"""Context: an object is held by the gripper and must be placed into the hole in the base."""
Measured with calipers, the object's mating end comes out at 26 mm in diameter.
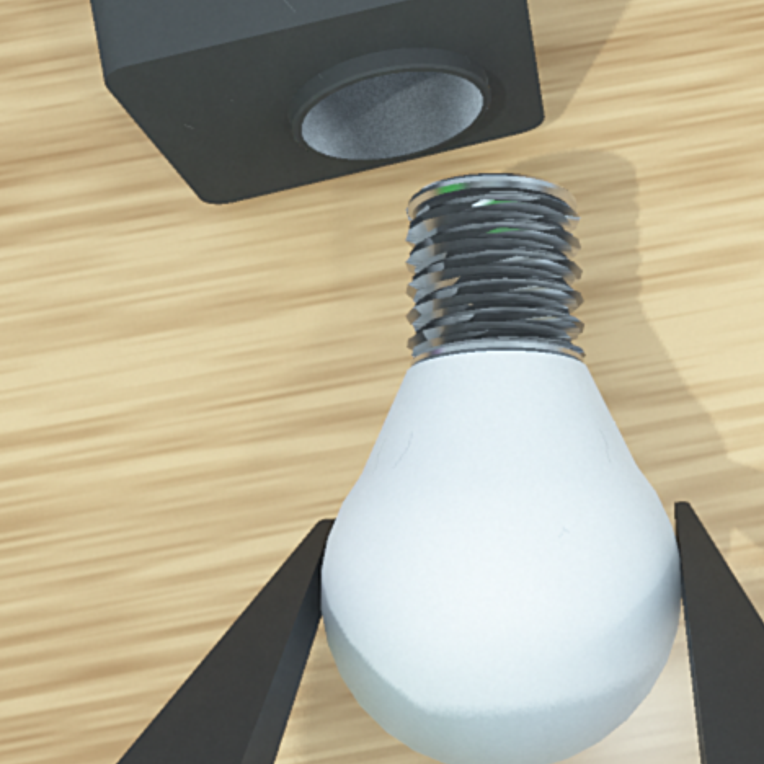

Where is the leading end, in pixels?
(492, 202)
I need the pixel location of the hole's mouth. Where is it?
(393, 117)
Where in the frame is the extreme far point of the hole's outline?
(404, 154)
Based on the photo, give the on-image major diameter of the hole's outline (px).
183
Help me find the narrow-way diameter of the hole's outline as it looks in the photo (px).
81
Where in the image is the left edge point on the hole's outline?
(303, 137)
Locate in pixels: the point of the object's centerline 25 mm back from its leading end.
(497, 366)
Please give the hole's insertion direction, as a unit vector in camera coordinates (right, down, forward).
[-0.24, -0.94, 0.24]
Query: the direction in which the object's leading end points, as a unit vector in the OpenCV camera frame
[-0.05, -0.97, 0.23]
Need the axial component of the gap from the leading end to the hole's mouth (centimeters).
1.71
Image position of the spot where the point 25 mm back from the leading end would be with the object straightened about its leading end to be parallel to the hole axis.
(531, 360)
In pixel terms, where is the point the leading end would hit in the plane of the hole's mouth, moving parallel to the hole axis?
(467, 99)
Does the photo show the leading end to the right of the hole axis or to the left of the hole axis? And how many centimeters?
1.14 cm right
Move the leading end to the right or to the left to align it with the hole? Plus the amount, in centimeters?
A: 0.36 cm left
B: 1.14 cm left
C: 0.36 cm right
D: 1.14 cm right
B
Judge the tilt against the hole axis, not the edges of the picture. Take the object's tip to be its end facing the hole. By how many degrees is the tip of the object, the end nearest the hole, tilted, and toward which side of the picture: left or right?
11° to the right
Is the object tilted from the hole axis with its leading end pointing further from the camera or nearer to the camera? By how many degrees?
1 degree nearer
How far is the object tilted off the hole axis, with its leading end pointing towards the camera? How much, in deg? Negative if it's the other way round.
+1
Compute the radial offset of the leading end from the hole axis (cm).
1.15
